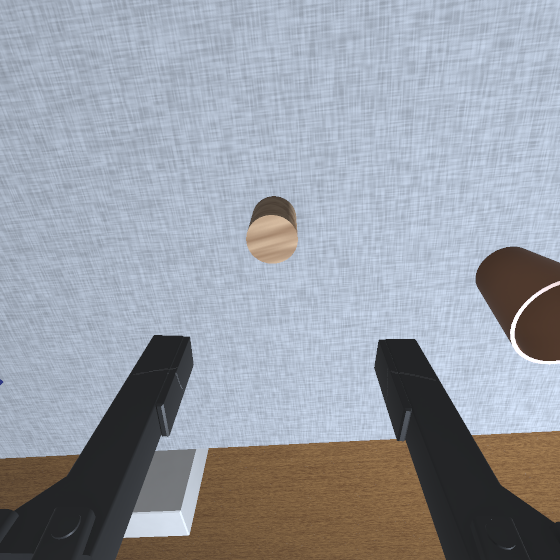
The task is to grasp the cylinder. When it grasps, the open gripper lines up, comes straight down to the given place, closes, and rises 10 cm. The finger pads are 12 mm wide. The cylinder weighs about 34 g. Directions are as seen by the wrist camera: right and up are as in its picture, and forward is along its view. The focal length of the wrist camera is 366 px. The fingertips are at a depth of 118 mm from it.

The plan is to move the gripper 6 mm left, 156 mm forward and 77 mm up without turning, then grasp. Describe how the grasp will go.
A finger catches its edge, and pushes it aside.

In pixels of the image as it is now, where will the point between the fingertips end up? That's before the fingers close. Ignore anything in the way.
(274, 207)

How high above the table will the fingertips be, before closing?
33 mm
